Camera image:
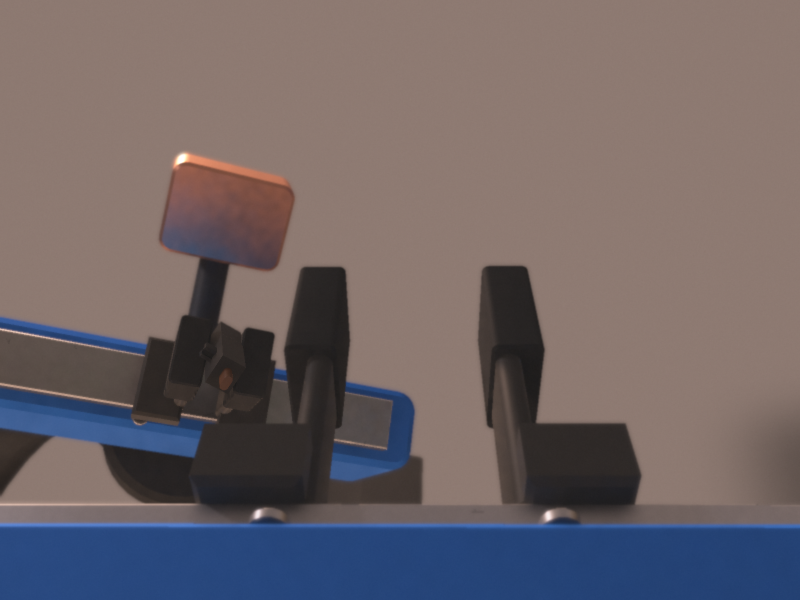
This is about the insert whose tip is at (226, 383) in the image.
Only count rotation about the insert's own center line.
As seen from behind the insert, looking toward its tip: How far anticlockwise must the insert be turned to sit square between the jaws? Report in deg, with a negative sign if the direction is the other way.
-19
